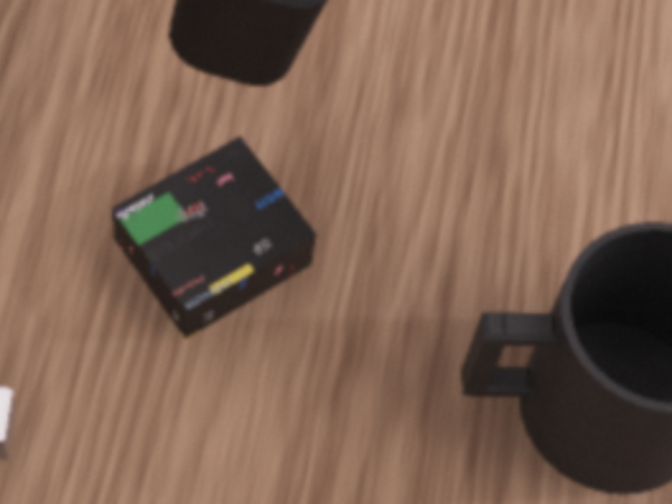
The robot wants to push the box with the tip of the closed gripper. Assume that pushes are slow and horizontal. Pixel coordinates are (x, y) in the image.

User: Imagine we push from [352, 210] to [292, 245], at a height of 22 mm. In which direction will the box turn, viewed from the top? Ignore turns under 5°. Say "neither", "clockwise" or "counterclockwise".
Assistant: clockwise

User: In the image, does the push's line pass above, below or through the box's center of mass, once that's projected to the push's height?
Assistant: Below it

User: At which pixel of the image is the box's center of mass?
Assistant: [213, 236]
